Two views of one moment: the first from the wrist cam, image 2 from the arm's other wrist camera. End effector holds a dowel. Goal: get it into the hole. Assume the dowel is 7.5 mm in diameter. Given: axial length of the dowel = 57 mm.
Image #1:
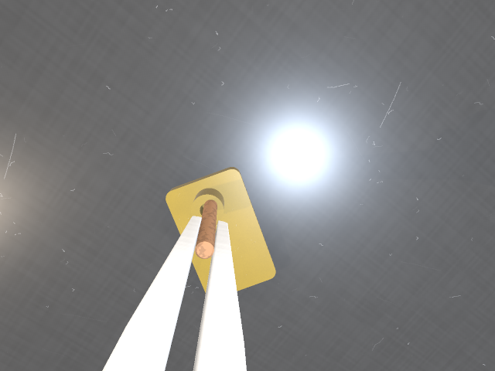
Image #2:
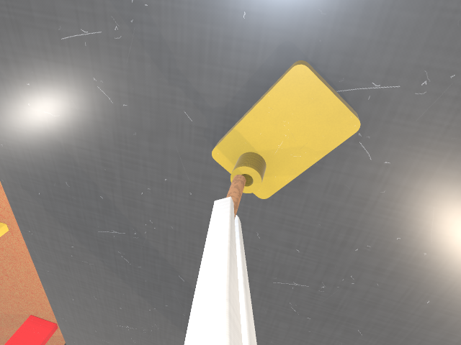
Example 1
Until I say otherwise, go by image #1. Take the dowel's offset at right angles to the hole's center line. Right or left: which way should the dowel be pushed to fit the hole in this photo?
It should be pushed to the left.
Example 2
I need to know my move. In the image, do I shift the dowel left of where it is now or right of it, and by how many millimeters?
Left of it, 1.2 mm
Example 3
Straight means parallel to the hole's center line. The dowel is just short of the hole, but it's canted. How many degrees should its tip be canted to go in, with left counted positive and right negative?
-2°
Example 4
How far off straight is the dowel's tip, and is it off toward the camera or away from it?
3°, toward the camera
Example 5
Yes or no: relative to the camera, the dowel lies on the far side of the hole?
No
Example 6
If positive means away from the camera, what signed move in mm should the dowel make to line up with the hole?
+3.4 mm
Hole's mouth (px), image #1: (207, 210)
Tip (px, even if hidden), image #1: (210, 205)
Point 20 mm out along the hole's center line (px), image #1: (204, 221)
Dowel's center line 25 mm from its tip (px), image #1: (208, 221)
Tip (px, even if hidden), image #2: (239, 179)
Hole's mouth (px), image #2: (245, 180)
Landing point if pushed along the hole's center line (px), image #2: (239, 179)
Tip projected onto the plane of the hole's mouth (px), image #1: (210, 205)
